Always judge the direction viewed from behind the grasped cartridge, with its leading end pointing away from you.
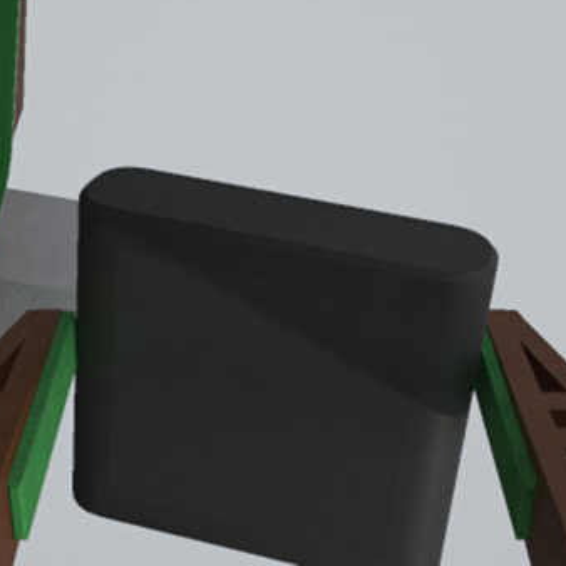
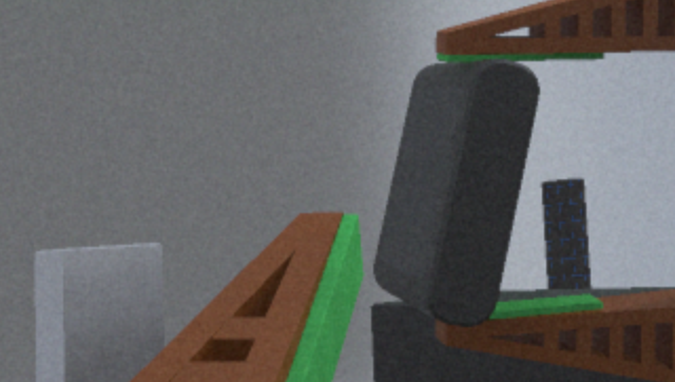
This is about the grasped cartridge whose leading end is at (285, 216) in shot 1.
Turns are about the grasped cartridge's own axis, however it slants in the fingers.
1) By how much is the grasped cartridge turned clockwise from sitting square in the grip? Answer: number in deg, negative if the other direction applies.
-14
